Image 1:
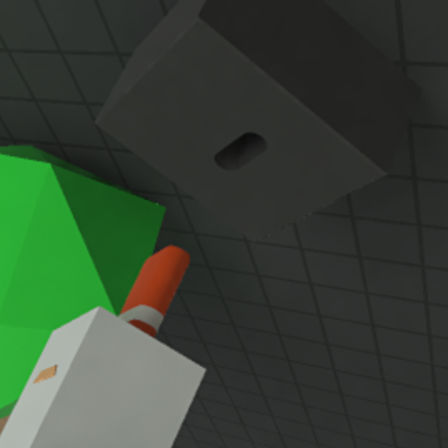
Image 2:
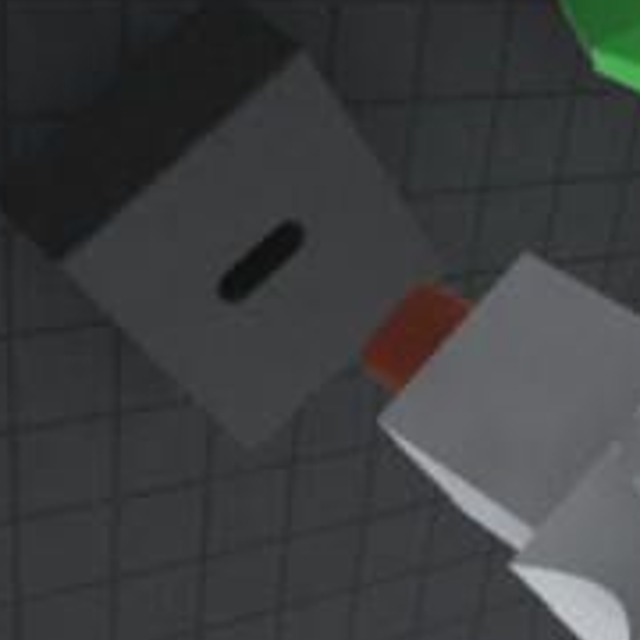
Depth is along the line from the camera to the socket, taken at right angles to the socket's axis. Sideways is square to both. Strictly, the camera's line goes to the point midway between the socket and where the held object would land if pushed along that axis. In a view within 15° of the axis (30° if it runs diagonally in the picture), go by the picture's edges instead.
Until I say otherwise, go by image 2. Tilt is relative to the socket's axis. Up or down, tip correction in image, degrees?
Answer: Up 5°
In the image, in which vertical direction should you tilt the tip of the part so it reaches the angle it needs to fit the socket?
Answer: Up
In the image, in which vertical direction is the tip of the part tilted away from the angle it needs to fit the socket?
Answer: Down
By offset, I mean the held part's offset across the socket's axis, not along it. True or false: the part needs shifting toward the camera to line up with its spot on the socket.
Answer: True
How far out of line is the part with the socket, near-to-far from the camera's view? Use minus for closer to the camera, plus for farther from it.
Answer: +1.8 mm
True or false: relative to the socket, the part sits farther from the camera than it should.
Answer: True
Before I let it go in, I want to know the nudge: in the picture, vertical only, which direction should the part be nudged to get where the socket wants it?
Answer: Down
